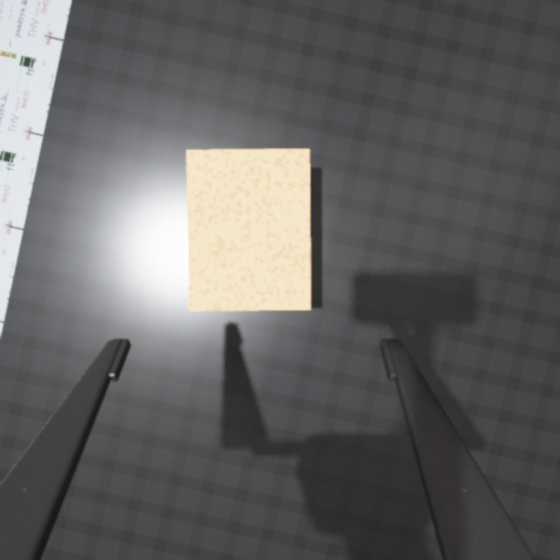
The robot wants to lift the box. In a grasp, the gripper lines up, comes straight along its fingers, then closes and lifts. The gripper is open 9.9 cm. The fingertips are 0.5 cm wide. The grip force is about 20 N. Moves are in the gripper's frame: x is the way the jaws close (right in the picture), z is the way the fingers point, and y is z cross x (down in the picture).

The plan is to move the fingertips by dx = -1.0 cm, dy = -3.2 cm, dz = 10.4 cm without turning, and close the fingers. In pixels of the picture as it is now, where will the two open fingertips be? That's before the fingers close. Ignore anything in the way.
[153, 155] and [333, 155]

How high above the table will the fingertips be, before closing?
4.9 cm

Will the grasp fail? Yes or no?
Yes
